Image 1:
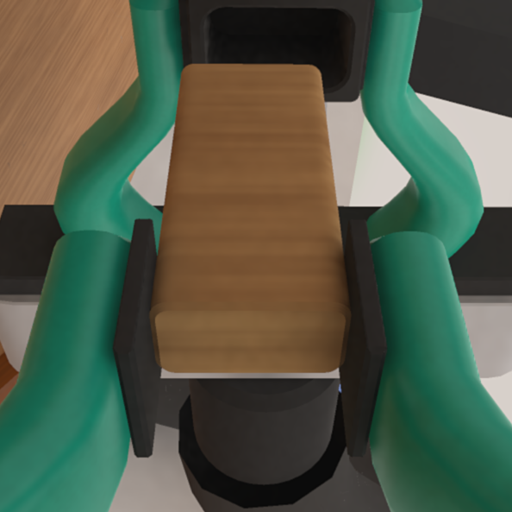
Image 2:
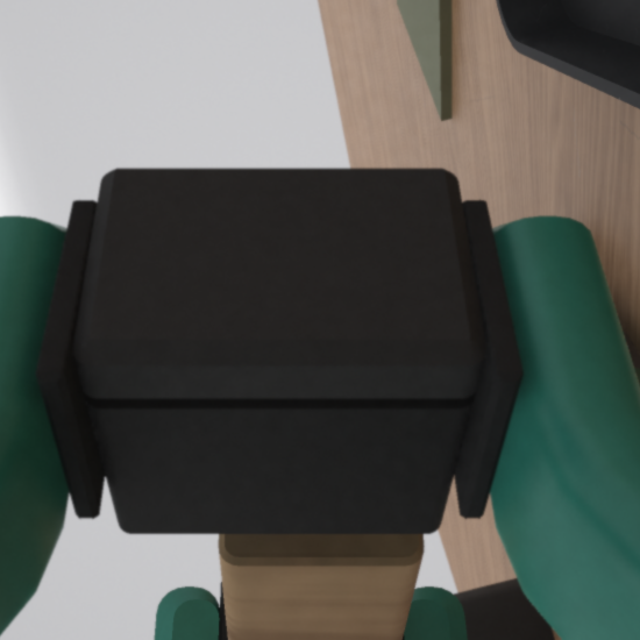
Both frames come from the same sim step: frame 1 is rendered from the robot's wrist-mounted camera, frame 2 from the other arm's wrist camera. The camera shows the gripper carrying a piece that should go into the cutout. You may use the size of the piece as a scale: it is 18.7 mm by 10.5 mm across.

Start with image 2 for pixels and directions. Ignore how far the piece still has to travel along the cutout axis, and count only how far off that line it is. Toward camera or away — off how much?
1 mm toward the camera.

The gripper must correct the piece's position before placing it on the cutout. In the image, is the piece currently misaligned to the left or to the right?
To the right
